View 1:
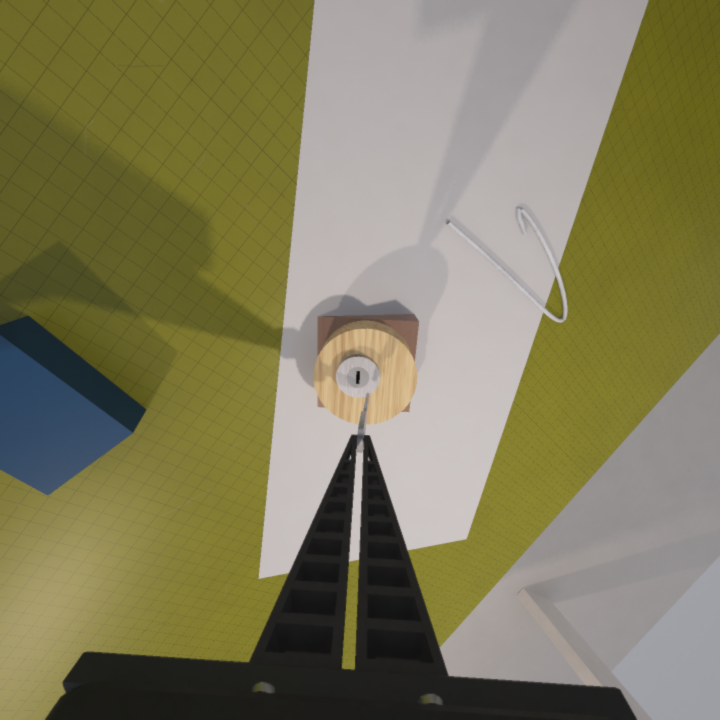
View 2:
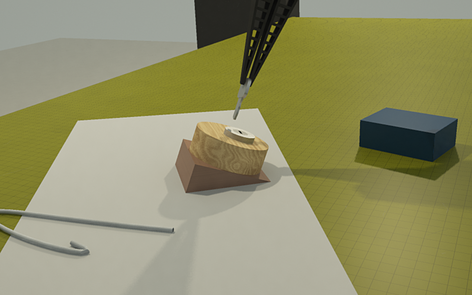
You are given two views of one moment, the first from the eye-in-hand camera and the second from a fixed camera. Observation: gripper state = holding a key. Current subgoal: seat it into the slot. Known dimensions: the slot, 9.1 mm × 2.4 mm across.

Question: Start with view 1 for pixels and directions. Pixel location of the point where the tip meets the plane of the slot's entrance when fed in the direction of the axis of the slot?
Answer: (368, 388)

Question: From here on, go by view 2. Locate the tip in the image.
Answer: (234, 119)

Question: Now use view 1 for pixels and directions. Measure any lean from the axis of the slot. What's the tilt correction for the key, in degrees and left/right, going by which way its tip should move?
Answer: 5° left

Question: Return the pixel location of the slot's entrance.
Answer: (357, 377)

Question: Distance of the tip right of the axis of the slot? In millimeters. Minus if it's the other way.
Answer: 7

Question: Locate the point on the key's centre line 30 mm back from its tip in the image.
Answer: (361, 431)

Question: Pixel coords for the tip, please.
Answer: (367, 394)

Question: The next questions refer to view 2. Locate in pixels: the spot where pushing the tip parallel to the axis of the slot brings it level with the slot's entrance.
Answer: (231, 128)

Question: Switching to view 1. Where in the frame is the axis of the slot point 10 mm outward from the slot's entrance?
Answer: (357, 383)

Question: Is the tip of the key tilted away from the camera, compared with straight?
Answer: No

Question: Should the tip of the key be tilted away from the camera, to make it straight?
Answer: Yes

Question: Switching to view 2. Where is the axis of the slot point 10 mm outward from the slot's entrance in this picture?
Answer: (243, 122)

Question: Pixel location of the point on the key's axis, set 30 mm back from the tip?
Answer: (244, 88)

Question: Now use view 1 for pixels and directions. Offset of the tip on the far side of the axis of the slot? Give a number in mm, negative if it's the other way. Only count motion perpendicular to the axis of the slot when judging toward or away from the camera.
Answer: 7

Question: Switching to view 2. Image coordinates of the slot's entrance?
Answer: (240, 132)

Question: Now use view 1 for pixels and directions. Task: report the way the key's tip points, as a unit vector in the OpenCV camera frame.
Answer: [0.13, -0.59, 0.80]

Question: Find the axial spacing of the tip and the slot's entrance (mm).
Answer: 8 mm

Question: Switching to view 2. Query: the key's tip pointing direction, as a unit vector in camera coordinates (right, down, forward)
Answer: [-0.31, 0.95, -0.07]
